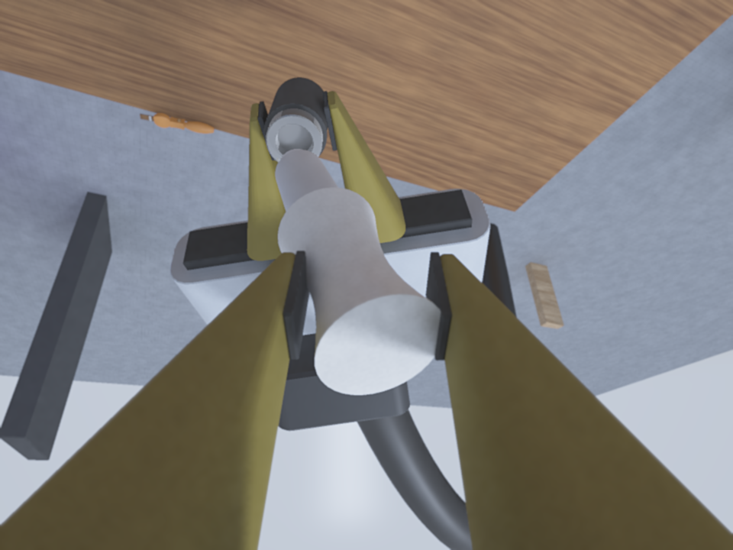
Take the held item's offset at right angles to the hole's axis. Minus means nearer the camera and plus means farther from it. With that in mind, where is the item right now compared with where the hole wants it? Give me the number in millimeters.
-2.1 mm

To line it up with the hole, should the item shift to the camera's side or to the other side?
the other side

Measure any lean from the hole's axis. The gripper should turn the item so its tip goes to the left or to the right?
So the tip goes to the right.

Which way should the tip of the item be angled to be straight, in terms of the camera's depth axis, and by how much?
Toward the camera, 4°

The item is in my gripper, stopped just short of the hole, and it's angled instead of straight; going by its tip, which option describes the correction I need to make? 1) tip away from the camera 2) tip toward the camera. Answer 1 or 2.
2

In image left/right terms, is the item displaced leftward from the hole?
No

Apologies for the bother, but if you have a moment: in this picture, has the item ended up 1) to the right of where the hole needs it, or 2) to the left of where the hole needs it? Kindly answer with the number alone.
1
